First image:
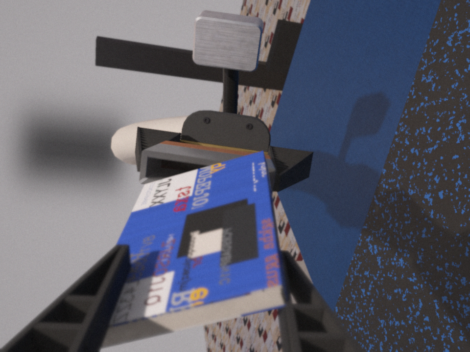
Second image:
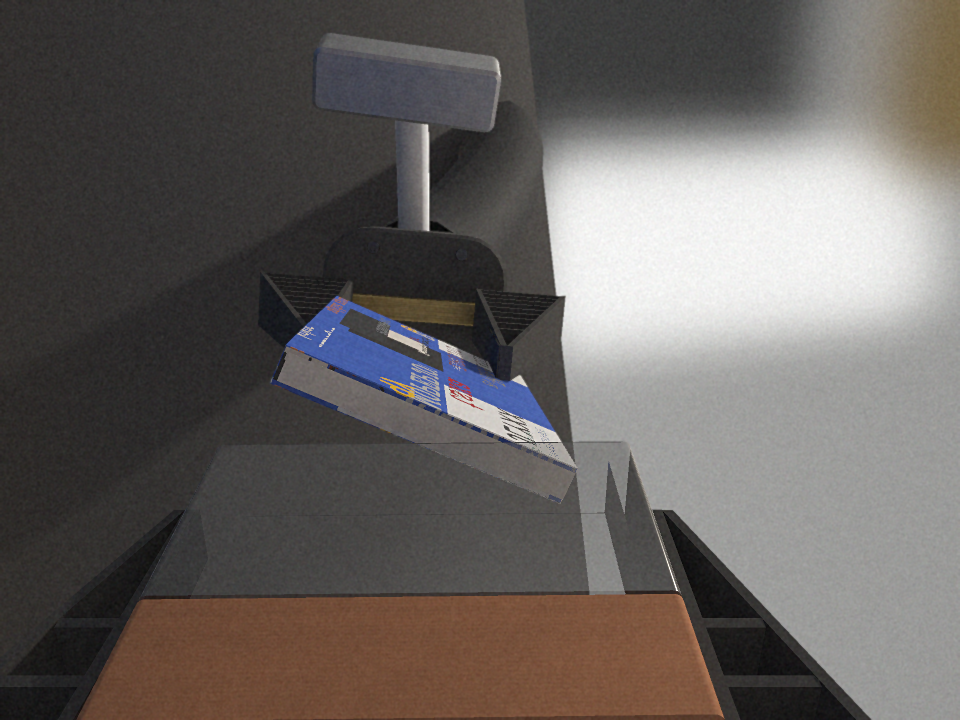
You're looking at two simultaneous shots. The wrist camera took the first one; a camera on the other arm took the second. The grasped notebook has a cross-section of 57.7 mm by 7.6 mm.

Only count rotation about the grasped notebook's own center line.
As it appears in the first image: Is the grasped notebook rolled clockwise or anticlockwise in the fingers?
anticlockwise

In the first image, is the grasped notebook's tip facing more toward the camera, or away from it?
away
